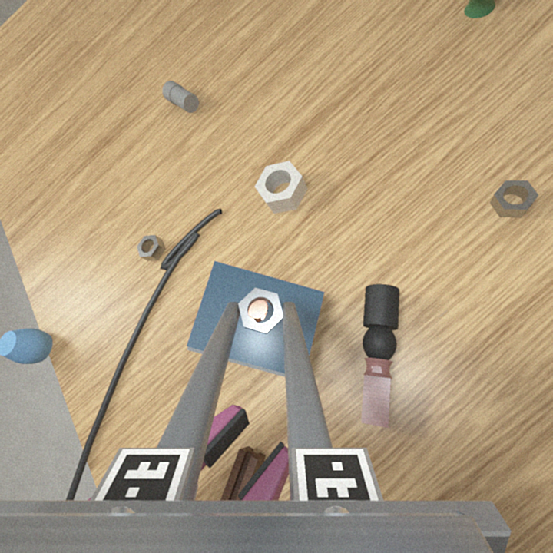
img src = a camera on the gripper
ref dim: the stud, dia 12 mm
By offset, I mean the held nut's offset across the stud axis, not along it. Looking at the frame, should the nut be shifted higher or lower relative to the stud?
Higher
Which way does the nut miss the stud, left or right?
right
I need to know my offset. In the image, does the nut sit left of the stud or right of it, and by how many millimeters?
Right of it, 2.4 mm
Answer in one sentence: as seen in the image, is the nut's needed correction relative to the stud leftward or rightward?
Its needed correction is leftward.
